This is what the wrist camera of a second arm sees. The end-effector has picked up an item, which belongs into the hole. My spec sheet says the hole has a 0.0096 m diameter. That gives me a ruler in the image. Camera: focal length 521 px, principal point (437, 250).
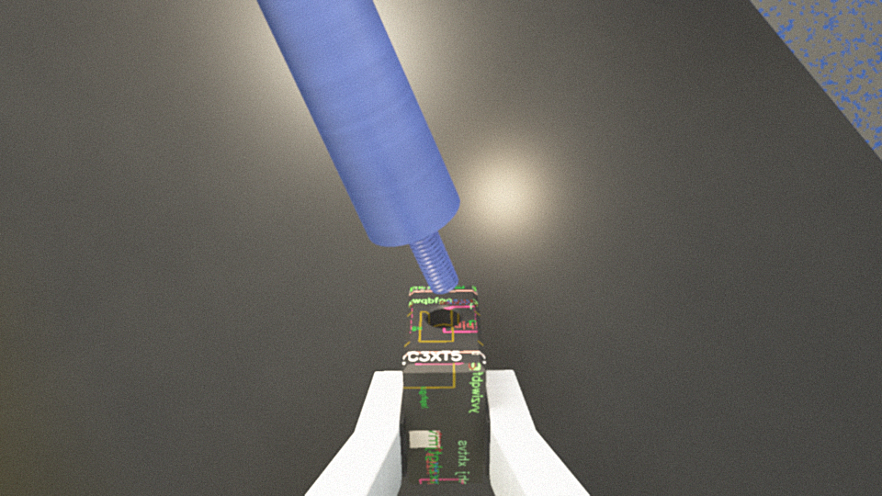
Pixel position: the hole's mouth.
(443, 316)

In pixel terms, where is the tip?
(444, 284)

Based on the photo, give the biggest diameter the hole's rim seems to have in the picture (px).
34 px

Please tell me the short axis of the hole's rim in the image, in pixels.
20 px

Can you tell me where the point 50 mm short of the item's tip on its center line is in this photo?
(365, 110)

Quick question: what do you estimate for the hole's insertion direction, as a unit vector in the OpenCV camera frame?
[0.02, 0.88, 0.47]

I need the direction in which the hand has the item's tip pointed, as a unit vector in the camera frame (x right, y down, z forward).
[0.34, 0.77, 0.53]

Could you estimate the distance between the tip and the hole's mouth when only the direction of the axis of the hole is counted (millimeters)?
11.6 mm

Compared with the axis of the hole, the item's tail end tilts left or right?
left

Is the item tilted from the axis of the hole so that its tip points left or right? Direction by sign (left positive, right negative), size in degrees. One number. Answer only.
-19

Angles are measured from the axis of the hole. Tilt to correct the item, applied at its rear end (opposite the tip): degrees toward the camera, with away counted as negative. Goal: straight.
-6°

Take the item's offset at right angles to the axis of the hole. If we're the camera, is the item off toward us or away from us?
toward us

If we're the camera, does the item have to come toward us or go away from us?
away from us

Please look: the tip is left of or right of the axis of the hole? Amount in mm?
right, 0.5 mm
